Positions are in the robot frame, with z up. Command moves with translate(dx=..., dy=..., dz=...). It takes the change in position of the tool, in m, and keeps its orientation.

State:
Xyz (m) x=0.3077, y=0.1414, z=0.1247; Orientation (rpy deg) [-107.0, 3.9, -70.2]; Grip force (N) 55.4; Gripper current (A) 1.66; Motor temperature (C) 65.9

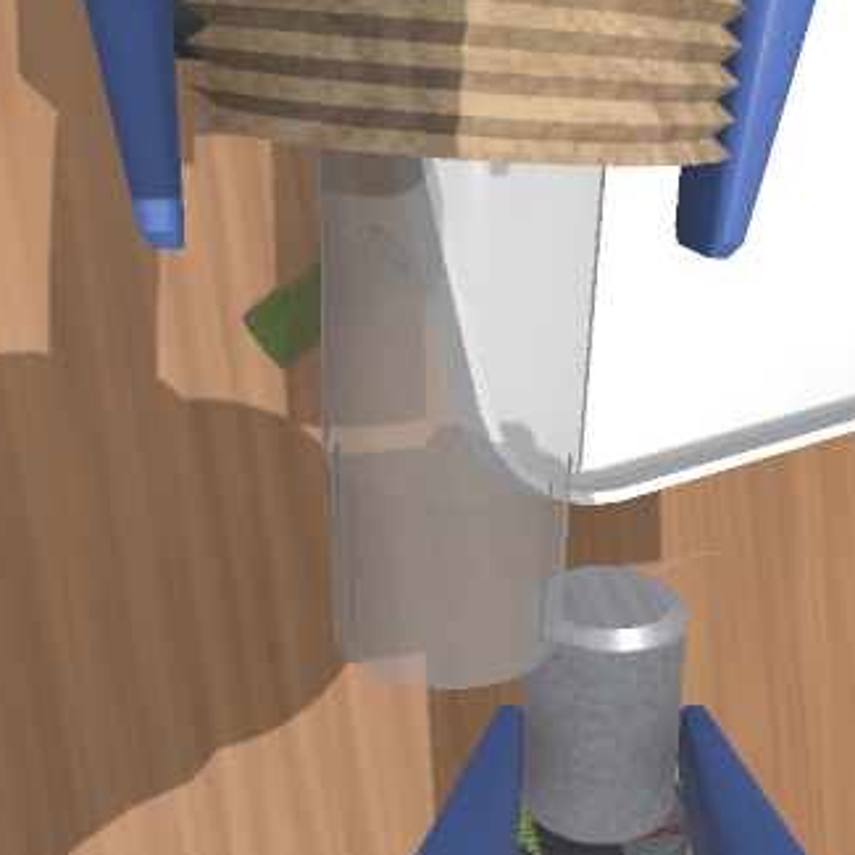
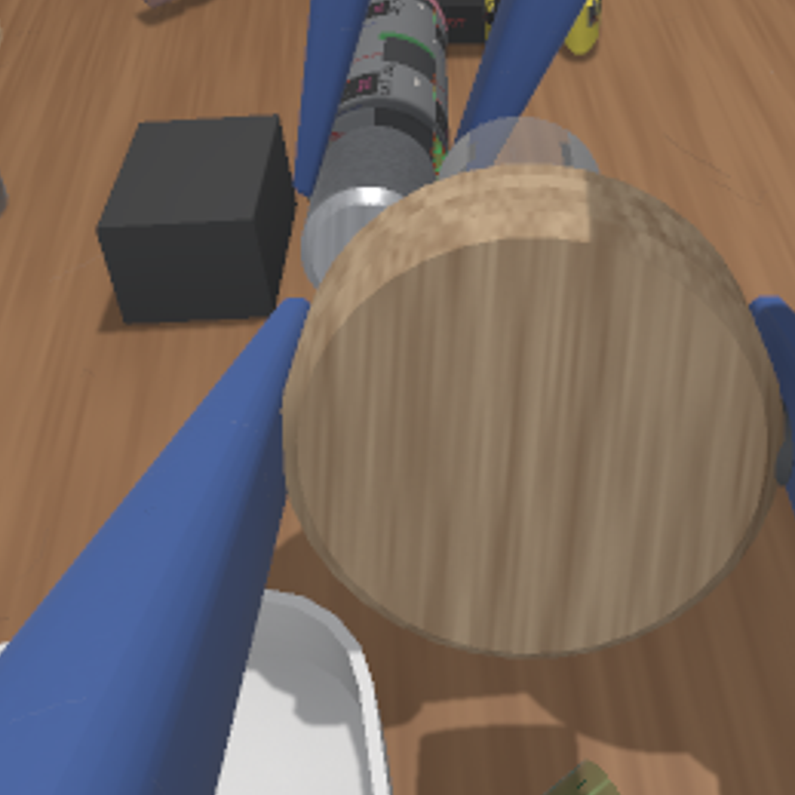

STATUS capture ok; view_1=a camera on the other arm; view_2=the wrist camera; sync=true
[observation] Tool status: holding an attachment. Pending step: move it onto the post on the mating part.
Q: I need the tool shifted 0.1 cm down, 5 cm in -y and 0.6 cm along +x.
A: translate(dx=0.0060, dy=-0.0500, dz=-0.0010)
